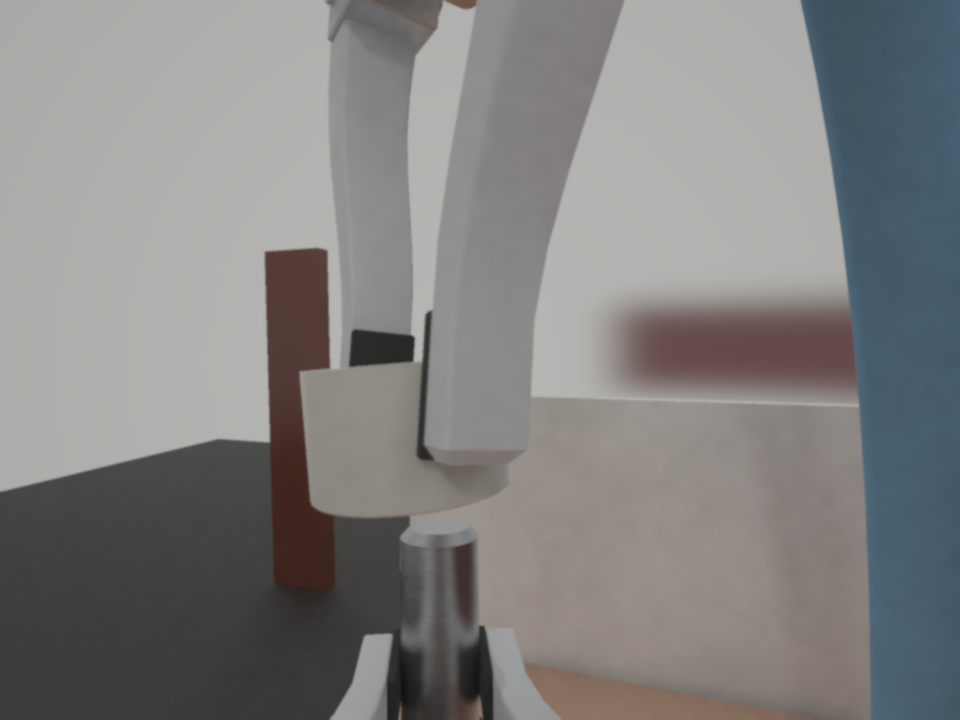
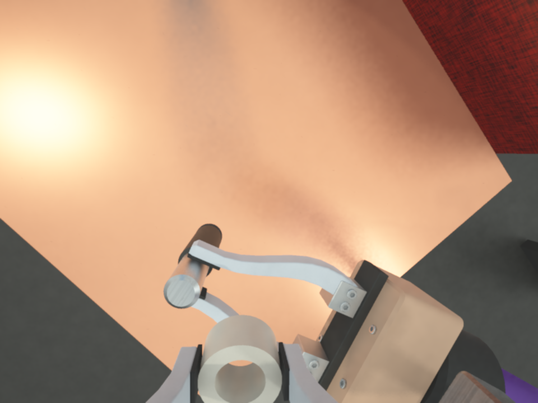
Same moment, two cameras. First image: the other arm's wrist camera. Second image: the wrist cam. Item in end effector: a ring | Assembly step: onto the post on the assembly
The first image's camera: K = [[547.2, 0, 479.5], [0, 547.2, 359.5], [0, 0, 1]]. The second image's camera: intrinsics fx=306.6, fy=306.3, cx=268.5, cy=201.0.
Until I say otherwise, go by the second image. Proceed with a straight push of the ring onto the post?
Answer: No. Tilt the ring's back end 5° closer to the camera, pivoting on its leading end. Move the ring 30.3 mm left and 11.4 mm closer to the camera. Then slide it straight on.
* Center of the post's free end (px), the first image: (439, 525)
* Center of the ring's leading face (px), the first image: (413, 488)
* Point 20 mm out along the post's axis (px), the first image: (438, 430)
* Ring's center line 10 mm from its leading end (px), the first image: (408, 422)
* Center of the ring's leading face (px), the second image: (241, 346)
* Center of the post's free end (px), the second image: (180, 293)
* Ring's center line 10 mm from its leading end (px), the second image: (240, 364)
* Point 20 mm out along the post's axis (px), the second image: (170, 314)
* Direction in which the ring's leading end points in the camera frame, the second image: [-0.08, -0.20, 0.98]
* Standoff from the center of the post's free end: 14.5 mm
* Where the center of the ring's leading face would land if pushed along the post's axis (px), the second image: (241, 328)
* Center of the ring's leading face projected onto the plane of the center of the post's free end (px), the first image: (413, 584)
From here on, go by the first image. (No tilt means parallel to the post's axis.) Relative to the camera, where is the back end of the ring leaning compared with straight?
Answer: Toward the camera
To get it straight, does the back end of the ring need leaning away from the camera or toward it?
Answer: Away from the camera
